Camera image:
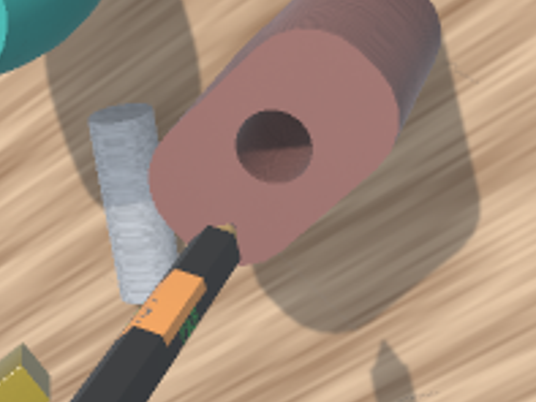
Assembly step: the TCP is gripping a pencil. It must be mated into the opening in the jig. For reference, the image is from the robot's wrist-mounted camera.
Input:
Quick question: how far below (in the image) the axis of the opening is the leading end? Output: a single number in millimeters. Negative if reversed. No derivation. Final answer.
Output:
3

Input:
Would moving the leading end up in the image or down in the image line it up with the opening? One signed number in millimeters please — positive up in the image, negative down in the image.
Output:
3

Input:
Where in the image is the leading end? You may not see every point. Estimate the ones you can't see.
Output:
(232, 226)

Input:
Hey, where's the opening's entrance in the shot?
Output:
(273, 147)

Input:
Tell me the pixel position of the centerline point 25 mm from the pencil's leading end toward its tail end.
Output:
(189, 287)

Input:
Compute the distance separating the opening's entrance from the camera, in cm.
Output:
27.8 cm

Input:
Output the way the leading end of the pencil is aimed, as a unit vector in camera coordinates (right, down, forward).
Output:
[0.35, -0.34, 0.87]

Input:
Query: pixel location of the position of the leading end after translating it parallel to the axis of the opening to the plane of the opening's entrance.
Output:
(272, 166)

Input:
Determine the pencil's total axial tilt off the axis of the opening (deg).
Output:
1
